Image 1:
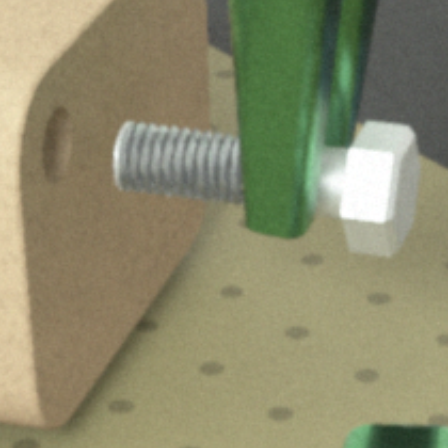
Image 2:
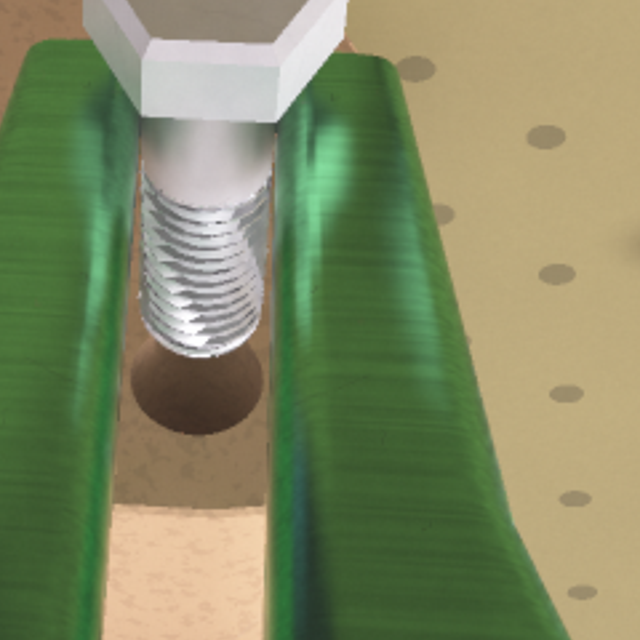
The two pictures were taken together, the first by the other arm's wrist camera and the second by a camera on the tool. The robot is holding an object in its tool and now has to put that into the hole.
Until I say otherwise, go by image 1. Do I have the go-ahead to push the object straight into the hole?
Yes. It's lined up and straight, so push it straight in.
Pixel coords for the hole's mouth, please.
[57, 145]
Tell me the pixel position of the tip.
[124, 155]
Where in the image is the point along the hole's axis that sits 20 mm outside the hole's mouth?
[227, 168]
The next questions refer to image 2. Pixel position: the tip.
[200, 308]
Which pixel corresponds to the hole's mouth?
[196, 377]
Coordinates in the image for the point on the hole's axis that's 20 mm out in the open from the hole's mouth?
[206, 197]
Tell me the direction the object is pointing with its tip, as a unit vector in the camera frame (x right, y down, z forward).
[0.00, 0.64, 0.76]
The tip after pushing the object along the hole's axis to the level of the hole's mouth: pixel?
[196, 376]
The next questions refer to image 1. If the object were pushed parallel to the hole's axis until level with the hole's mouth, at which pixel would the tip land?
[57, 146]
